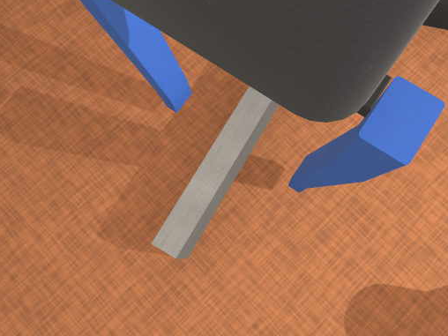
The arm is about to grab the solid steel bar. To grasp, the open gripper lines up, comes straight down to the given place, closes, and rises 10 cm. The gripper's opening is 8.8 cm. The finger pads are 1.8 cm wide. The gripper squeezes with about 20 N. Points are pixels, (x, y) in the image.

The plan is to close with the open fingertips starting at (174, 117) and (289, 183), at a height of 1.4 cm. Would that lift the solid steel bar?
Yes.
